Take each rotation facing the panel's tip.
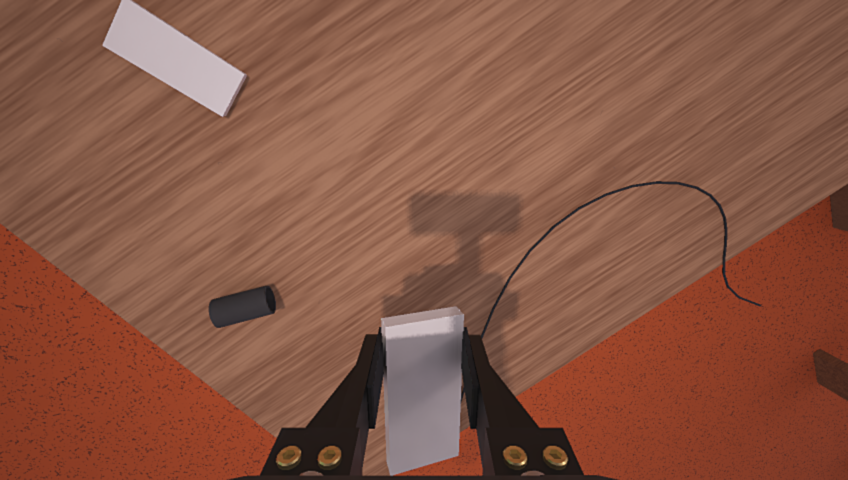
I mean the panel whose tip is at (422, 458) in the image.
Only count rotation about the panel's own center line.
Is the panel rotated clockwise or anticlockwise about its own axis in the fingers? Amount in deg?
clockwise, 18 deg

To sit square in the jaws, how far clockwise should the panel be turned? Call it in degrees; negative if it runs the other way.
-18
